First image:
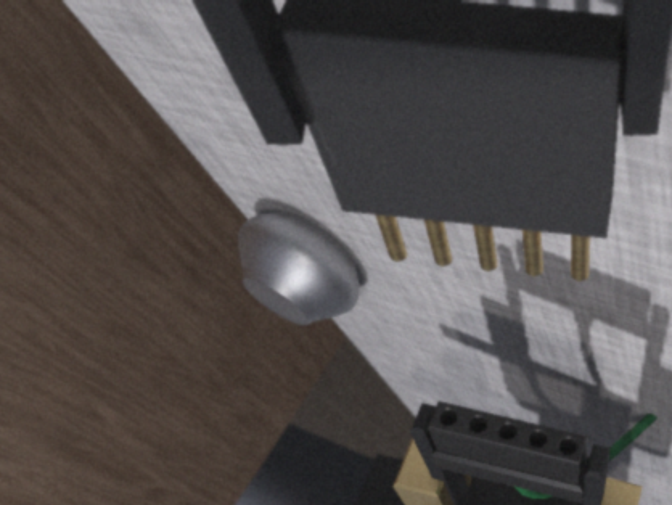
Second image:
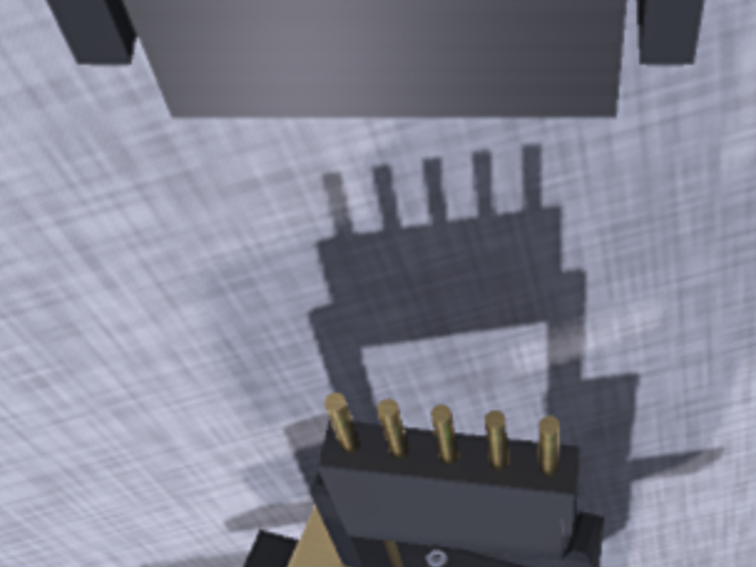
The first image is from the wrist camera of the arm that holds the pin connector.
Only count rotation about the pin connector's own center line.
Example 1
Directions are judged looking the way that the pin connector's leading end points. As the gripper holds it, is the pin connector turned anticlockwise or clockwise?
clockwise
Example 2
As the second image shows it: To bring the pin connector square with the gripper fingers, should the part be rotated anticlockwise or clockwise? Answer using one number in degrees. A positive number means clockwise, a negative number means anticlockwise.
9
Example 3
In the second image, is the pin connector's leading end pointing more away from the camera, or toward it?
toward
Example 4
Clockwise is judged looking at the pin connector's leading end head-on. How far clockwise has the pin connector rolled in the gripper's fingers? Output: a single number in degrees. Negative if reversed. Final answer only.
-9
